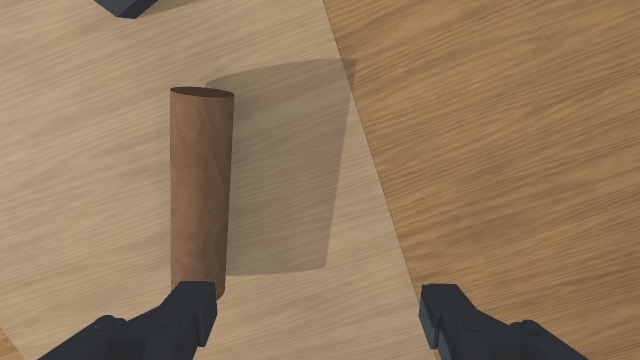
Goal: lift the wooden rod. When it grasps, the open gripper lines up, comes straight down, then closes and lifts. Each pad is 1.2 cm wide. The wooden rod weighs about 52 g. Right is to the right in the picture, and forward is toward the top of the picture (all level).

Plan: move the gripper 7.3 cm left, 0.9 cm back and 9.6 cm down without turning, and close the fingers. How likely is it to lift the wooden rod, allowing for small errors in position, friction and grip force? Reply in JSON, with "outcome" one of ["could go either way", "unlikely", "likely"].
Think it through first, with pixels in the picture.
Open fingertips: [129, 204] and [245, 206]
Their height above the table: 1.5 cm
Way in: clear.
The fingers overlap it by 1.6 cm from their tips.
Width at the pads: 3.1 cm
Once gripped, the pads press on it about 5° from head-on.
Weight: about 52 g
Center of mass: [200, 199], 0.4 cm horizontally from the middle of where it's gripped
The pads can hold that.
Answer: {"outcome": "likely"}
